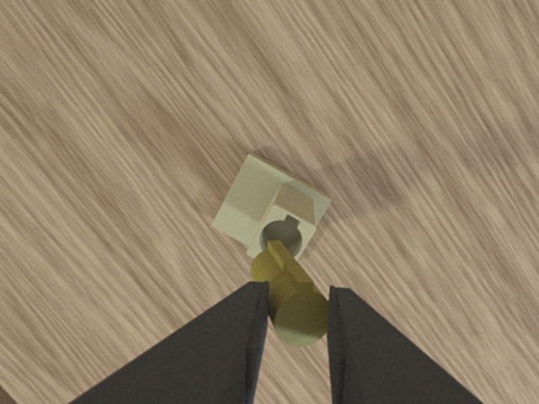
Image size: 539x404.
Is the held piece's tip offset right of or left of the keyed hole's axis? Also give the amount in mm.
0.7 mm left
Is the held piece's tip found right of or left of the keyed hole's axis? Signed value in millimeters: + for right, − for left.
-0.7
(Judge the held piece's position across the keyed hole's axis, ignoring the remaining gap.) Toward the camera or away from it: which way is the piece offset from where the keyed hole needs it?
Away
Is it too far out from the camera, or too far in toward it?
Too far out from the camera, 1.4 mm.
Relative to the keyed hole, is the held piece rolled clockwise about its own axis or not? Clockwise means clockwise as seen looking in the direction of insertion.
no
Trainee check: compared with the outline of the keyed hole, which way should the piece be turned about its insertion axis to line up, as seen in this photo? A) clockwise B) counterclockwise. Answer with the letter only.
A
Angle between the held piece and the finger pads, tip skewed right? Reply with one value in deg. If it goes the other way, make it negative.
-19
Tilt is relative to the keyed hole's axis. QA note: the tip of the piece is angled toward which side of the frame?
Left
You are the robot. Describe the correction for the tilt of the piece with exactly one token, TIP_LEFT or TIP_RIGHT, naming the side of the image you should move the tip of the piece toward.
TIP_RIGHT
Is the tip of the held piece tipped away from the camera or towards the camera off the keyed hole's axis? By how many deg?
5° away
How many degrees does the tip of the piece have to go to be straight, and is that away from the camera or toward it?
5°, toward the camera
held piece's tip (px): (272, 269)
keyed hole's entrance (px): (280, 240)
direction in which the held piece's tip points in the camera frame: [-0.25, -0.20, 0.95]
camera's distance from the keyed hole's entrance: 18.2 cm
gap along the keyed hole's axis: 31.5 mm
